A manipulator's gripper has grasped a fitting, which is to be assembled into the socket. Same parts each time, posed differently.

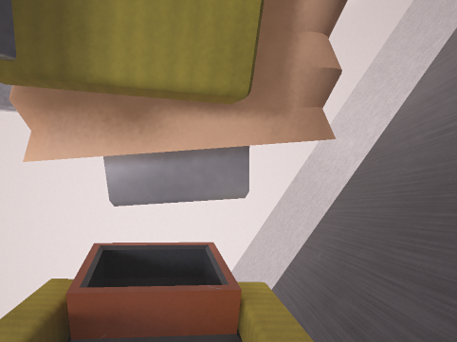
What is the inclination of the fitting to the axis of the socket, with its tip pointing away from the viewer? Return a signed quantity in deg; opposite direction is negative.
-2
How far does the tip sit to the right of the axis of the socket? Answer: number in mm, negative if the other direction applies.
+5.5
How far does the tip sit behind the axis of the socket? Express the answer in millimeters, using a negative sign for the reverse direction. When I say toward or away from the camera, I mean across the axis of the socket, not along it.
+0.5
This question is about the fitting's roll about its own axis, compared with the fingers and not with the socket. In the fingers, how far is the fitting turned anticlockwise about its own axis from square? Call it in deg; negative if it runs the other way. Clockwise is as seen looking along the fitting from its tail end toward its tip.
-6
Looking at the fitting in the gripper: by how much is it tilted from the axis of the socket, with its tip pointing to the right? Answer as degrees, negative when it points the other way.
+5
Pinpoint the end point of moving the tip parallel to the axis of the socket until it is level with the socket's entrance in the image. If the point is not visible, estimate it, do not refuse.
(177, 261)

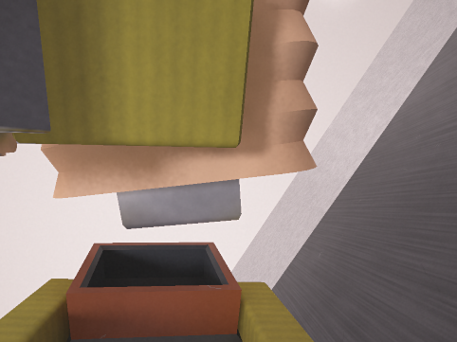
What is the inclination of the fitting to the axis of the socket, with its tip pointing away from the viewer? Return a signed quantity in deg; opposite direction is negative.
-2
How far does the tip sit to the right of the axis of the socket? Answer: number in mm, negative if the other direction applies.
+7.3
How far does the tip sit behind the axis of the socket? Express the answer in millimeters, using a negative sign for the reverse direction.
+7.3
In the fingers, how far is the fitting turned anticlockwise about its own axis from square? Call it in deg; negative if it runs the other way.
-13
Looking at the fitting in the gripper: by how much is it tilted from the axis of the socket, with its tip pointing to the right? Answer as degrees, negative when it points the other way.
+9
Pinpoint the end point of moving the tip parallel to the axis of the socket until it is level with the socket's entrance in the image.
(183, 251)
